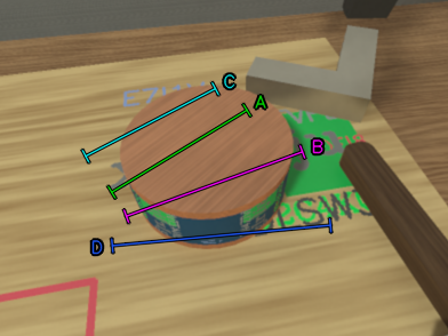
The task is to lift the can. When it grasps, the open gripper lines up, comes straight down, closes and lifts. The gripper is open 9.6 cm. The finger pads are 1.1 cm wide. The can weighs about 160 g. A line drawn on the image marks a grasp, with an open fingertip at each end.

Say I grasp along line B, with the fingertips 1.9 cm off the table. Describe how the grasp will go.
It's held firmly, and lifts cleanly.
